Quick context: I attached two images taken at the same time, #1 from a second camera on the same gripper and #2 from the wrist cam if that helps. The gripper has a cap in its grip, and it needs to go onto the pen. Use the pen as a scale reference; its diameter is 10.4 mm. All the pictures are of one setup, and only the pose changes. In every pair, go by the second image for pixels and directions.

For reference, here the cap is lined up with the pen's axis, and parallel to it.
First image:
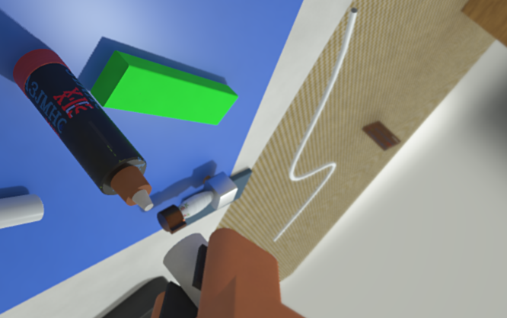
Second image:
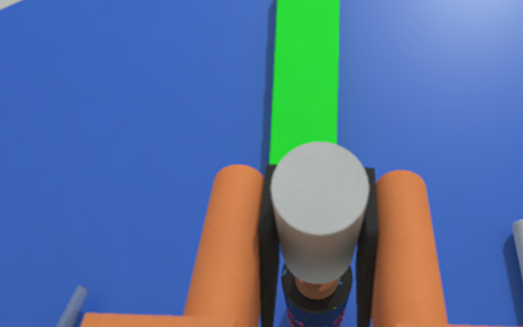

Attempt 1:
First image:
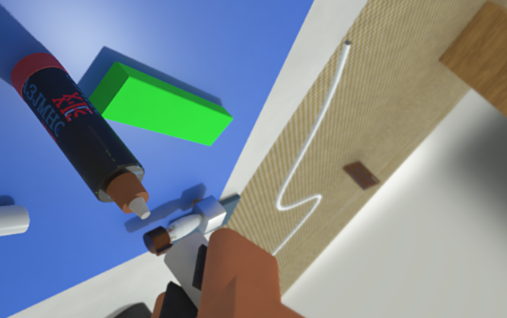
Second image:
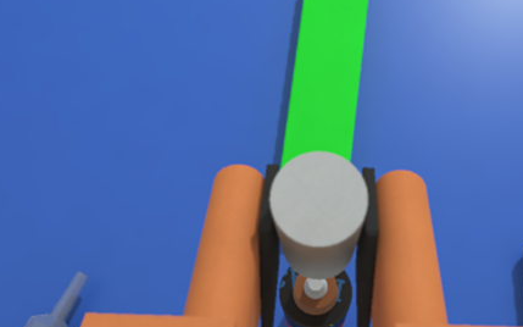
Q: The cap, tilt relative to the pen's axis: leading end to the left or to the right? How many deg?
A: 0°
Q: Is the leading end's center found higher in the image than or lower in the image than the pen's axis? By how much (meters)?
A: Higher, 0.006 m
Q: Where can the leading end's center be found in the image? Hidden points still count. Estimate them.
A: (318, 243)
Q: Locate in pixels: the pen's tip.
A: (315, 283)
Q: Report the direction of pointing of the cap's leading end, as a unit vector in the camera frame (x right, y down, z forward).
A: [-0.01, 0.23, 0.97]

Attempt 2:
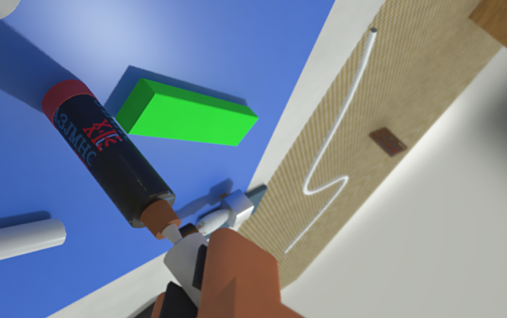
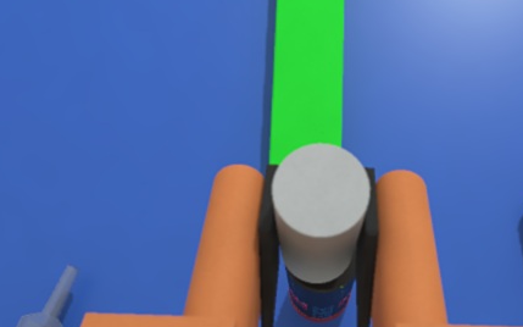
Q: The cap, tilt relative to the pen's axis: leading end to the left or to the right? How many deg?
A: Left, 1°
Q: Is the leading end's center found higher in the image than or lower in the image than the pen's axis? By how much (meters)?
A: Lower, 0.002 m
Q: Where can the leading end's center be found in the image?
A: (317, 247)
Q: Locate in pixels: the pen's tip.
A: (323, 240)
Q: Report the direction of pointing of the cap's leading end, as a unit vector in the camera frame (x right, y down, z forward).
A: [-0.02, 0.28, 0.96]

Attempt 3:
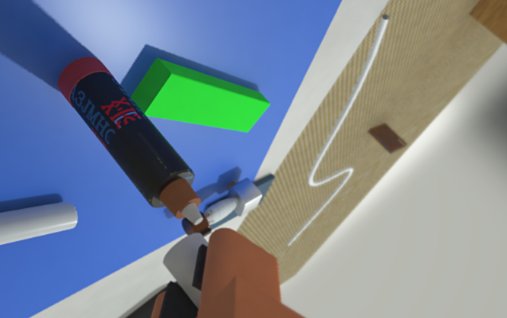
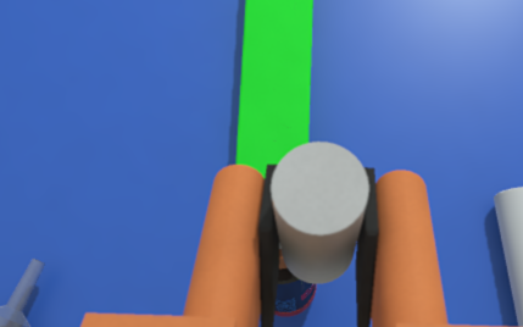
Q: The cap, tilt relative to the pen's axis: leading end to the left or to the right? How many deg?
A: Right, 1°
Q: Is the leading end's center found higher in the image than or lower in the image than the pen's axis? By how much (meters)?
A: Lower, 0.004 m
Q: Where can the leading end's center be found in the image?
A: (317, 248)
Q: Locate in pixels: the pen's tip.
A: (278, 231)
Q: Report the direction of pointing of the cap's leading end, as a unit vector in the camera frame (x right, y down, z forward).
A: [-0.02, 0.29, 0.96]

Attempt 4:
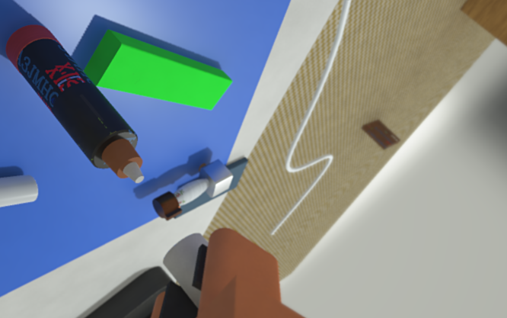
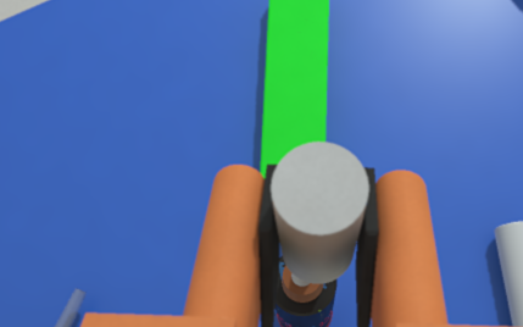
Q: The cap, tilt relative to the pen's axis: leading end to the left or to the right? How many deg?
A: 0°
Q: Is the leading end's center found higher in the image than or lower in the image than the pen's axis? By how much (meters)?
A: Lower, 0.001 m
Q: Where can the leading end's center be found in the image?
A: (317, 248)
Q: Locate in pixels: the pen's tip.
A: (302, 270)
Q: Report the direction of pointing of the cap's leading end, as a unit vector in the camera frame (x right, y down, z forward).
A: [-0.02, 0.29, 0.96]

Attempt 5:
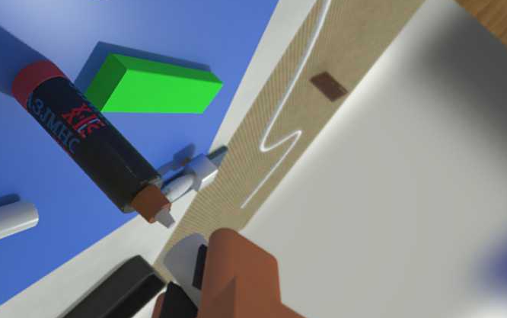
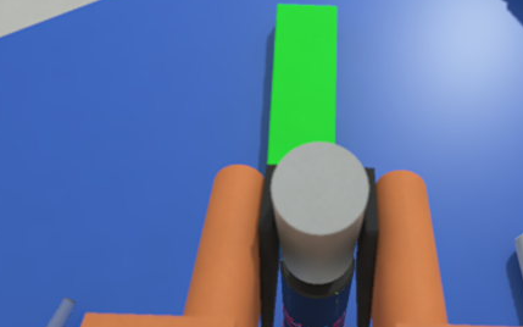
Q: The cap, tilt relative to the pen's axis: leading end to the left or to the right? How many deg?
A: 0°
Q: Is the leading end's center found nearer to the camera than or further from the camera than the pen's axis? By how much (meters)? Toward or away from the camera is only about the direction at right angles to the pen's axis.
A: Nearer, 0.005 m
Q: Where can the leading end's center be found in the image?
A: (317, 248)
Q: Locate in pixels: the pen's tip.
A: (319, 239)
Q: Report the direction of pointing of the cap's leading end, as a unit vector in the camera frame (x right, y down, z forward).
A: [-0.02, 0.29, 0.96]
